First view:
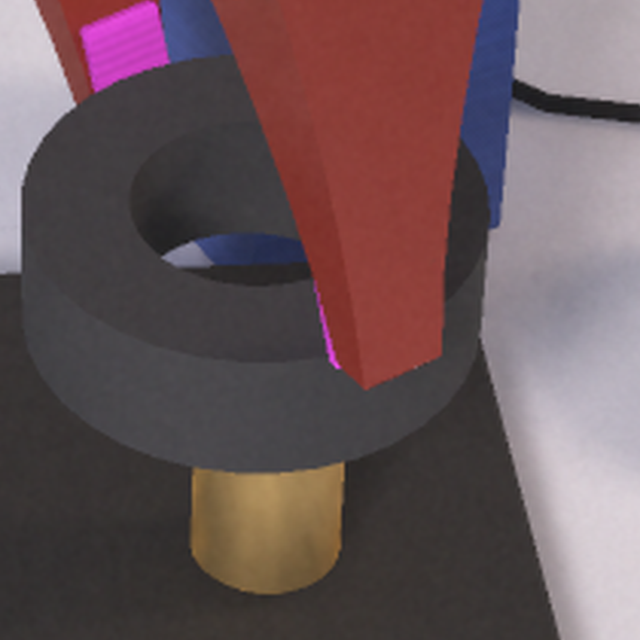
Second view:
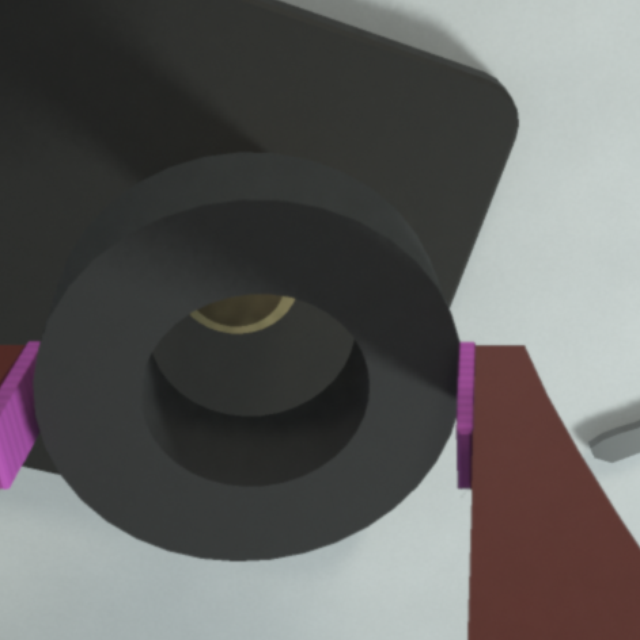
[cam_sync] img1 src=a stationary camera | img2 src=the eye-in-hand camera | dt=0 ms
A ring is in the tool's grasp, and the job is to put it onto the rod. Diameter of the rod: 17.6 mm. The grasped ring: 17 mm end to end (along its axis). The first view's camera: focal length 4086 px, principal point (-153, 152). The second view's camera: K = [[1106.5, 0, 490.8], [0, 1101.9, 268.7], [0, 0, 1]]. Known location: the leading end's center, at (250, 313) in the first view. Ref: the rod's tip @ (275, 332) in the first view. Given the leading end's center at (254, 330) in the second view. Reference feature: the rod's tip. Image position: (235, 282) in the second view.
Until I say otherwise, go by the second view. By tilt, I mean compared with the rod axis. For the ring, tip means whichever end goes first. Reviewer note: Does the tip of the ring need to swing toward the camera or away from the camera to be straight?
The tip needs to swing 2.0° away from the camera.
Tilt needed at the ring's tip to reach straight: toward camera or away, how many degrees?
Away, 2.0°
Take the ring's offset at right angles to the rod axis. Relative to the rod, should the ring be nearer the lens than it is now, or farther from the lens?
Nearer
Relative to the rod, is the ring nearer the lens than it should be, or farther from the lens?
Farther
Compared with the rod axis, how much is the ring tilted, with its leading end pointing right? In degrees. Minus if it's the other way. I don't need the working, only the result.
-5.1
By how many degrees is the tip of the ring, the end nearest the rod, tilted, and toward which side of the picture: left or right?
5.1° to the left
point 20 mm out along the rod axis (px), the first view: (282, 189)
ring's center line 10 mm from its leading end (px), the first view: (252, 247)
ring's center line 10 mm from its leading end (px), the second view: (256, 367)
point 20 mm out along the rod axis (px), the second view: (222, 345)
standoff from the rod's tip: 6 mm
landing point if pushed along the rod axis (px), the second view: (256, 312)
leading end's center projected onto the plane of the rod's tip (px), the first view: (248, 355)
